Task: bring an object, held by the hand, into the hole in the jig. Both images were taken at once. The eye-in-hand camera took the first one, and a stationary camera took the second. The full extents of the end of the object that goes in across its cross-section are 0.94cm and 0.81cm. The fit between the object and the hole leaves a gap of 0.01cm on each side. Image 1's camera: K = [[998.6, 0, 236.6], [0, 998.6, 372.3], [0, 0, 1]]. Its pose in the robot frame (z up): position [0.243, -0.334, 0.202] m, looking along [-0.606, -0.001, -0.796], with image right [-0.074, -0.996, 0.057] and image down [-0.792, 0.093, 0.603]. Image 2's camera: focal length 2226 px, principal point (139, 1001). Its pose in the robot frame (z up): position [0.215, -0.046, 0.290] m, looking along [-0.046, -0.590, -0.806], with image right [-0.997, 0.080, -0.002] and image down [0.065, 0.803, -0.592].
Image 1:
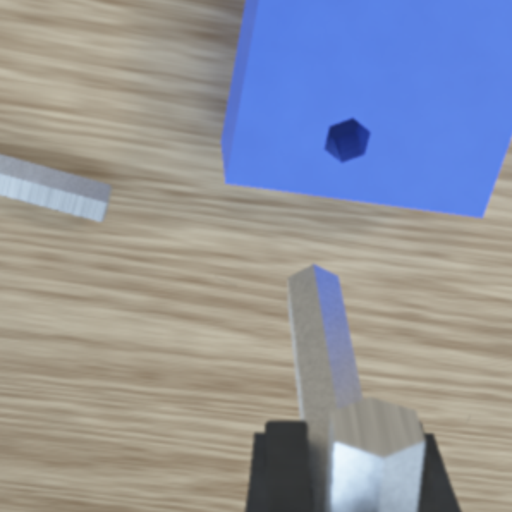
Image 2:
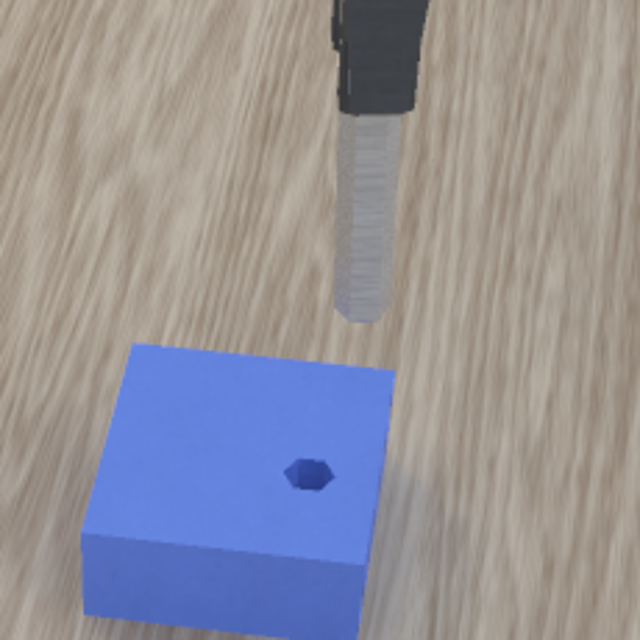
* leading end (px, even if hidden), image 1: (312, 287)
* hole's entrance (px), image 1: (347, 140)
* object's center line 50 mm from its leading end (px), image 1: (343, 490)
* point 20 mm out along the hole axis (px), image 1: (363, 187)
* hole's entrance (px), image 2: (309, 474)
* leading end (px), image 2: (362, 308)
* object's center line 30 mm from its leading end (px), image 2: (368, 147)
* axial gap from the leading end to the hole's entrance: 44.7 mm
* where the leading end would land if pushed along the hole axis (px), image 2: (342, 518)
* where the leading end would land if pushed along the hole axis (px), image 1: (286, 167)

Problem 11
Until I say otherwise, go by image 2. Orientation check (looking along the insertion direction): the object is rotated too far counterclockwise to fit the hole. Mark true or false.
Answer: True

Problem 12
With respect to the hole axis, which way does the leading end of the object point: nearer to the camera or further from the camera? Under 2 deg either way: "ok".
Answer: further

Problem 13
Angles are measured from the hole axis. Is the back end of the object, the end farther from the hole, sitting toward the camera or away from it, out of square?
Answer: Toward the camera

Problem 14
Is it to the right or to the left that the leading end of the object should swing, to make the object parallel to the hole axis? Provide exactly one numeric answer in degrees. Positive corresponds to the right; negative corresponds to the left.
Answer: -2.6

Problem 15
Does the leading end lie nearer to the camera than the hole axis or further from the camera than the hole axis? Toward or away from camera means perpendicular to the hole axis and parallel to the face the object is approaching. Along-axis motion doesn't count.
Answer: nearer
